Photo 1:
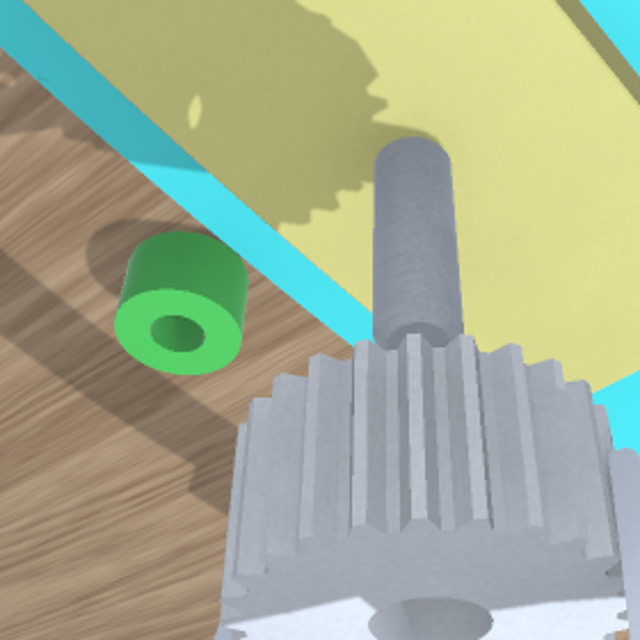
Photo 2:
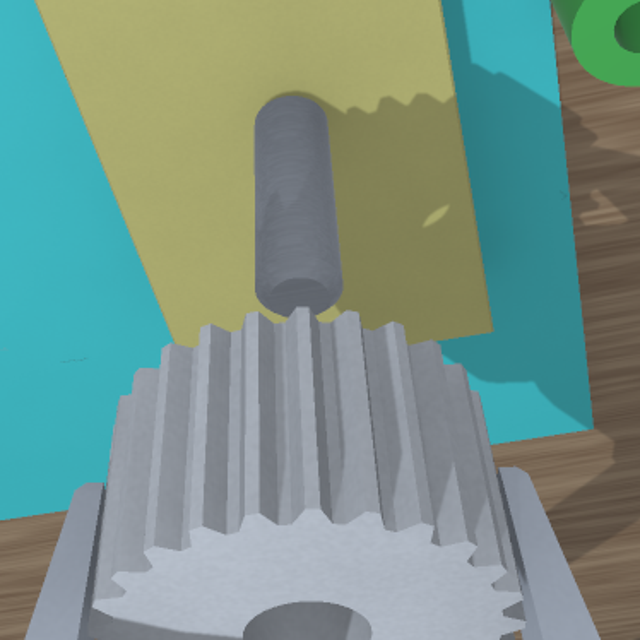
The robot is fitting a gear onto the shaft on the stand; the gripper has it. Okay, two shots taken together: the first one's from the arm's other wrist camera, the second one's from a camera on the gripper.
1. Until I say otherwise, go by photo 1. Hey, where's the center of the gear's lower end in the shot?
(424, 455)
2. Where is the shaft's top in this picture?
(418, 343)
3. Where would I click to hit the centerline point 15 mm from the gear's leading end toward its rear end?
(428, 561)
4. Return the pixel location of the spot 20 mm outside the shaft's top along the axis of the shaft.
(422, 464)
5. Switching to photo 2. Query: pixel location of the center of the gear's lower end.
(298, 433)
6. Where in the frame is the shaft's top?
(299, 298)
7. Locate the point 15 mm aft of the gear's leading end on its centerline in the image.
(304, 556)
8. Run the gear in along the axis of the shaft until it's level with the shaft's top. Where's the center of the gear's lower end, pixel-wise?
(293, 305)
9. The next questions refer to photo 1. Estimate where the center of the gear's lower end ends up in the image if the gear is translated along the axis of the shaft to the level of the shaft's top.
(420, 335)
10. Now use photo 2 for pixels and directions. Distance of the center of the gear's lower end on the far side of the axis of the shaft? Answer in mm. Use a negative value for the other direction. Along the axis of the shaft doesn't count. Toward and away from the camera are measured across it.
1.2
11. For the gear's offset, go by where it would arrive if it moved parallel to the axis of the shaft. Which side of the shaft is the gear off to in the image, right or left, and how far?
Left, 0.9 mm
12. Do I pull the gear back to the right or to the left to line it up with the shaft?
right
